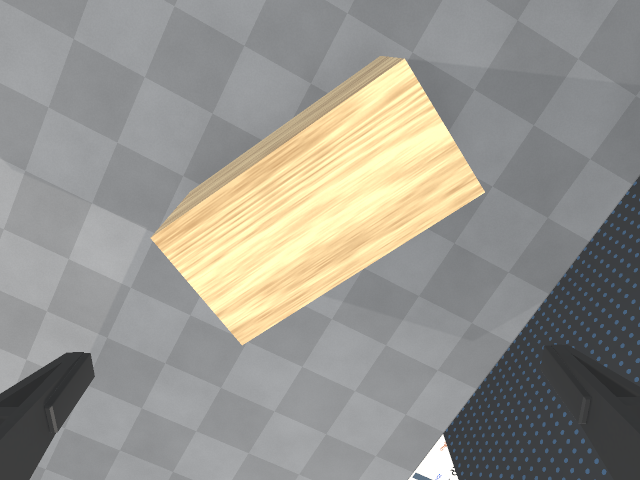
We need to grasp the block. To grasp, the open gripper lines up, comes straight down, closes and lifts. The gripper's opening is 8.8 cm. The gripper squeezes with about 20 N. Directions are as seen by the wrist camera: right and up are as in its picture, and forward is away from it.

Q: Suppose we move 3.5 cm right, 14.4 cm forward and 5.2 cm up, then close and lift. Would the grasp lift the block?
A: No
